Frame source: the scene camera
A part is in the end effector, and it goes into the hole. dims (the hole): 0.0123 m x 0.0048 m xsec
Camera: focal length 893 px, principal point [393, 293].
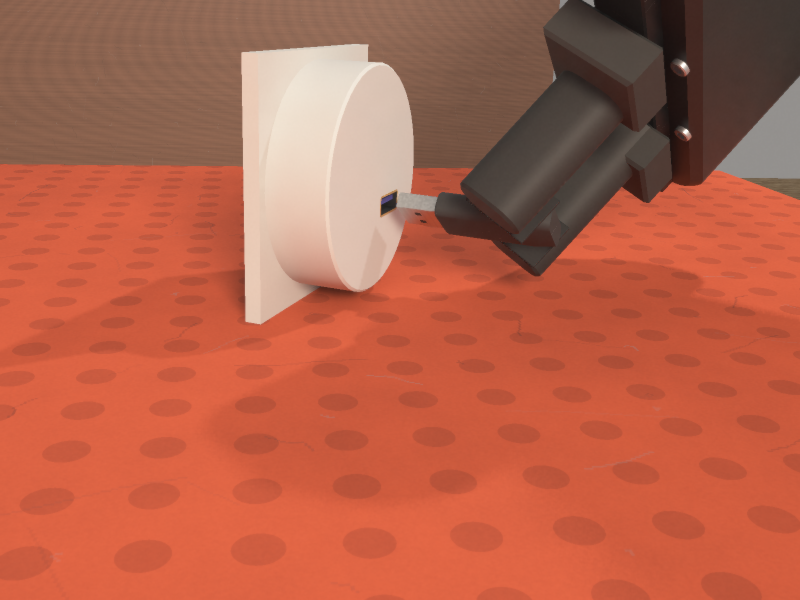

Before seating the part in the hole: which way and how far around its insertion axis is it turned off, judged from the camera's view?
clockwise 35°
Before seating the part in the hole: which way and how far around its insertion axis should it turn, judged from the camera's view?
counterclockwise 35°
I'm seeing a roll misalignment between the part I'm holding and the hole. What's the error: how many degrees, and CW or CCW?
35° CW
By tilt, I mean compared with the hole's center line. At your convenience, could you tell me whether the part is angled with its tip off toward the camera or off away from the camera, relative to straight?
Away
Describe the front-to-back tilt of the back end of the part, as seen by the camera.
Leaning toward the camera
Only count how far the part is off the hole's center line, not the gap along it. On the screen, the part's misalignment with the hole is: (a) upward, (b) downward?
(b) downward
